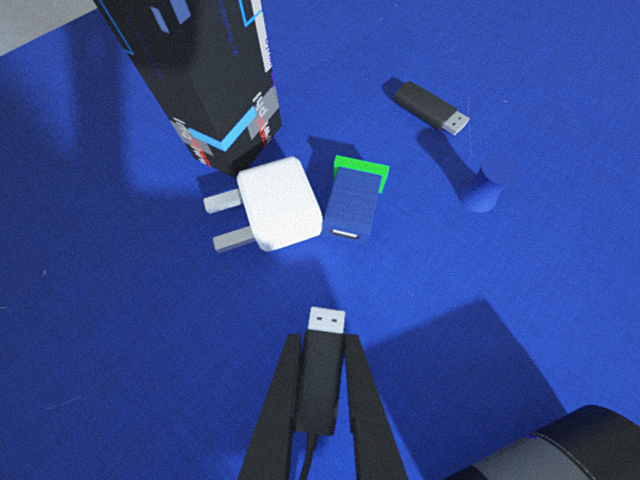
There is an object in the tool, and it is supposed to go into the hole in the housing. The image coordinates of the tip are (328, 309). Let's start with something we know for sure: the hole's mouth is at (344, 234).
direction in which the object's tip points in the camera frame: [0.13, -0.94, 0.33]
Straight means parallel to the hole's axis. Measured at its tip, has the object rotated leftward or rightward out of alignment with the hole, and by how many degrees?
Leftward, 7°
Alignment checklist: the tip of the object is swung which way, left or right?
left
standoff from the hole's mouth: 36 mm
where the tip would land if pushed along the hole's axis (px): (347, 234)
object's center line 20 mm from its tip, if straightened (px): (315, 358)
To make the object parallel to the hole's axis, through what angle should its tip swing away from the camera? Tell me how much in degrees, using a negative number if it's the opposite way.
4
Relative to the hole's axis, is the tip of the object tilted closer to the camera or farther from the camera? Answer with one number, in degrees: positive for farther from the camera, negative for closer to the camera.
-4
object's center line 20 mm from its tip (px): (321, 360)
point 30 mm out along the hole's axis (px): (328, 295)
